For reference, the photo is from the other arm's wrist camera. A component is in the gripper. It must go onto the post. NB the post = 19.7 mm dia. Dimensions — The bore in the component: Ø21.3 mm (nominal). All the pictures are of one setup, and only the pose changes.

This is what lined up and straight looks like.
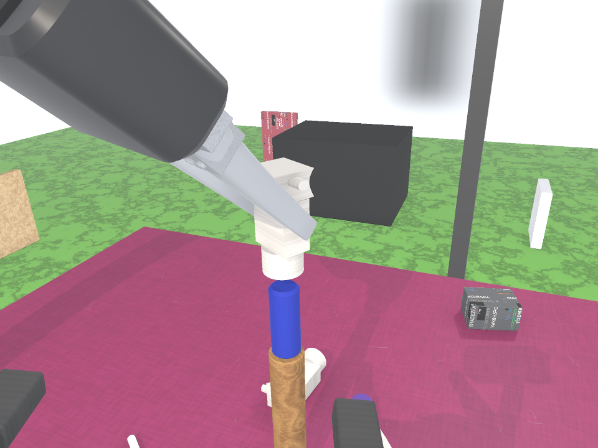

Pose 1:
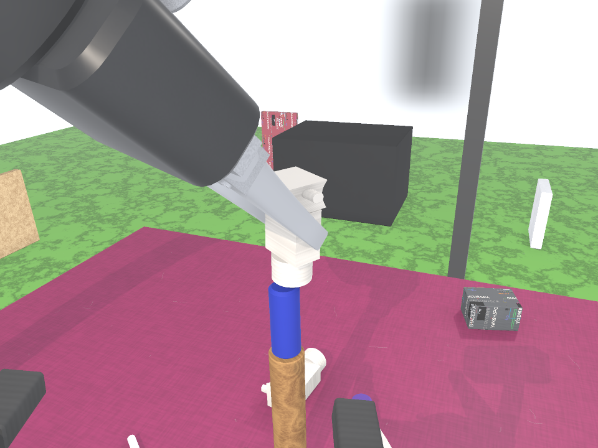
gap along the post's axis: 4.9 mm
